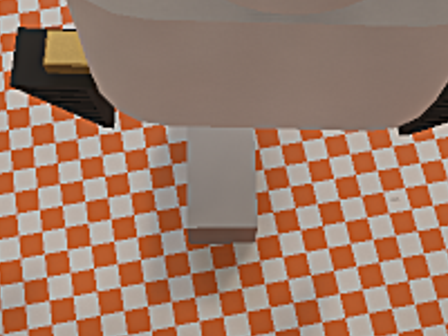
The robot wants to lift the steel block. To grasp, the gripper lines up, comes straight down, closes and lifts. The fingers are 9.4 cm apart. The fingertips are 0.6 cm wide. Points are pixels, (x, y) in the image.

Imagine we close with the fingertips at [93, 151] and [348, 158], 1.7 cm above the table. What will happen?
It's held firmly, and lifts cleanly.
